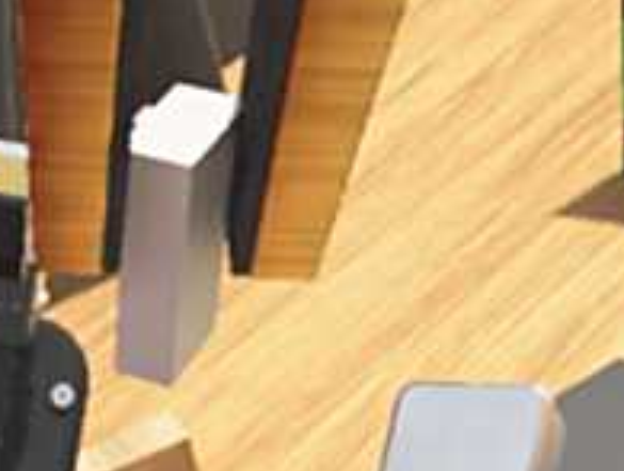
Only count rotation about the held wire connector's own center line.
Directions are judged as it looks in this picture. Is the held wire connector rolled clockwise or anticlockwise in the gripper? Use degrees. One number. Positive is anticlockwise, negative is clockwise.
-26
